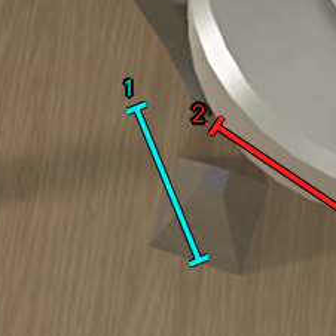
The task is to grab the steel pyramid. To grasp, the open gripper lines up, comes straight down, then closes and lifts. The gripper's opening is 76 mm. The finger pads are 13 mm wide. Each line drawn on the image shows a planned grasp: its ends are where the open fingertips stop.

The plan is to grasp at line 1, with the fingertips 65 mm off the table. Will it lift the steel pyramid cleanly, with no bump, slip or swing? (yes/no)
no
